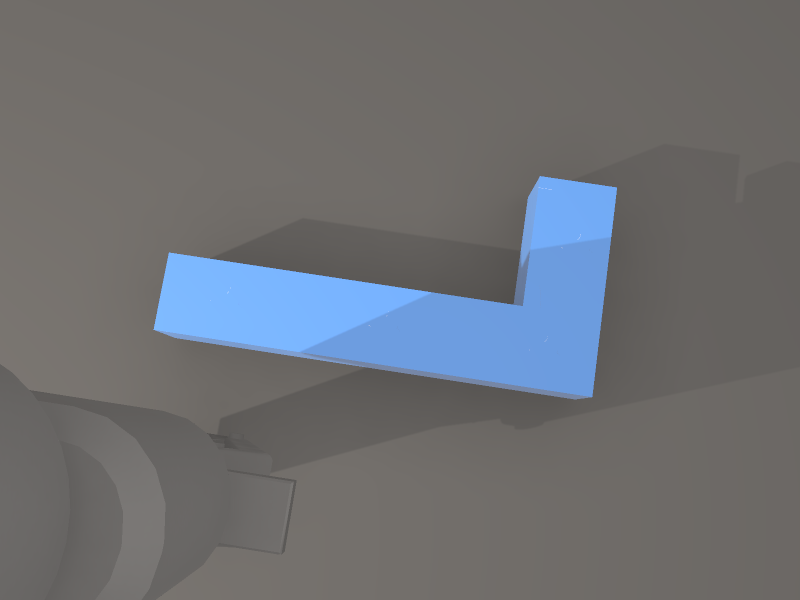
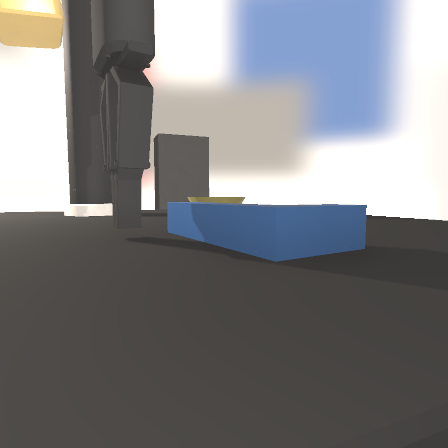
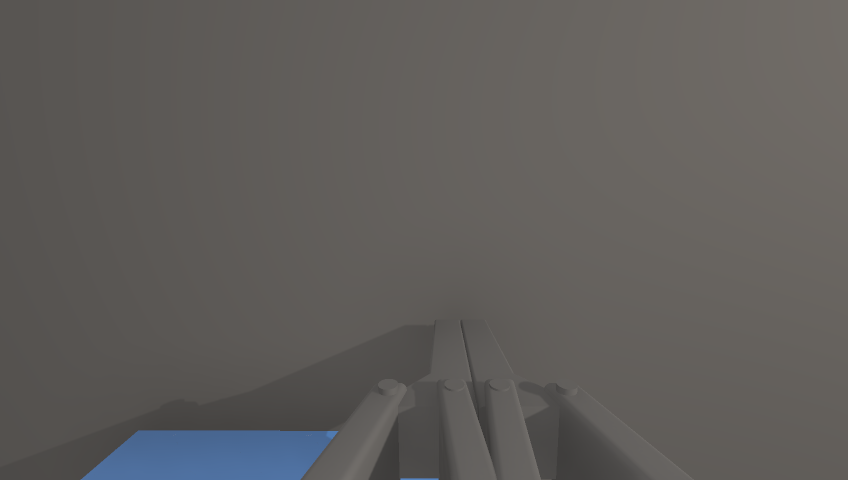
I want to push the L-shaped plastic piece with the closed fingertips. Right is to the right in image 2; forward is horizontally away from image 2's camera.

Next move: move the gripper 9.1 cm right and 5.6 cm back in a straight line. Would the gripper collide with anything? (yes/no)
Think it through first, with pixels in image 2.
Path of the gripper's tip: [127, 227] to [247, 236]
Height above the table: 0.8 cm to 0.8 cm
After 7.1 cm, a finger hits the L-shaped plastic piece at [211, 232].
Answer: yes
